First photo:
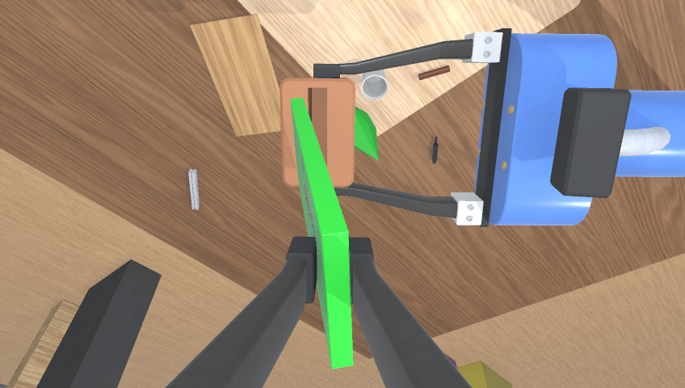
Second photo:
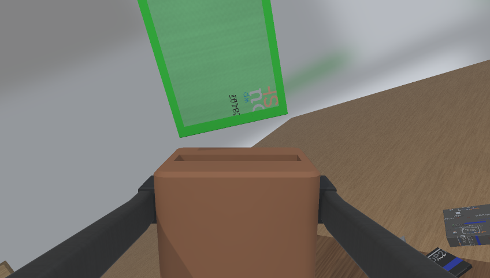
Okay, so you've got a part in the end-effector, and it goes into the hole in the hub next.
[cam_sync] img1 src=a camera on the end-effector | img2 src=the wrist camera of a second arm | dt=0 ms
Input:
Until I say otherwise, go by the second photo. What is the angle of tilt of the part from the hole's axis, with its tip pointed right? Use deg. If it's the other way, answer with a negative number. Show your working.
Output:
Tip at (233, 123)
50 mm back along its center line: (208, 13)
If it were straight, that would be at (232, 13)
The difference has a component of 23.7 px left
At about 2.3 px/mm, that's 23.7 / 2.3 = 10.3 mm
Its tail end leans asin(10.3 / 50) = 12° that way, so its tip points right
Answer: 12
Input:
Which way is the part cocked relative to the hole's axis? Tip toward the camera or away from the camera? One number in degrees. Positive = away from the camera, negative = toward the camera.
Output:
10
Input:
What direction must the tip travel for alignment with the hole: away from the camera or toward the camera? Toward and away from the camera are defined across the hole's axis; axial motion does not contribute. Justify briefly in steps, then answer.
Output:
Tip at (233, 123), hole at (237, 157)
Gap along the axis ≈ 14.3 mm
Pushed straight in, it lands at (233, 152)
Its miss has a component of 4.9 px away from the camera
Scale that way ≈ 0.53 px/mm
Offset = 4.9 / 0.53 = 9.2 mm
Answer: toward
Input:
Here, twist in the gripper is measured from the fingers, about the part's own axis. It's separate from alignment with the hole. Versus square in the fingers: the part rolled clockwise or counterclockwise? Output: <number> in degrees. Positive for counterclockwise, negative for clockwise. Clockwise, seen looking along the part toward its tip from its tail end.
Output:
3
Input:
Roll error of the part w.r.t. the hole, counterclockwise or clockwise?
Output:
counterclockwise
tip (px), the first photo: (300, 142)
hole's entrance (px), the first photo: (317, 135)
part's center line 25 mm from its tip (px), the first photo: (304, 159)
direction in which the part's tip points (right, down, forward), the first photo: [-0.17, -0.47, 0.87]
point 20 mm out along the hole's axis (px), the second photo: (237, 114)
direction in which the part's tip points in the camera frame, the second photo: [0.20, 0.91, 0.36]
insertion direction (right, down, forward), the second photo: [0.00, 0.98, 0.20]
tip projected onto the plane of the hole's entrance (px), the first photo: (303, 138)
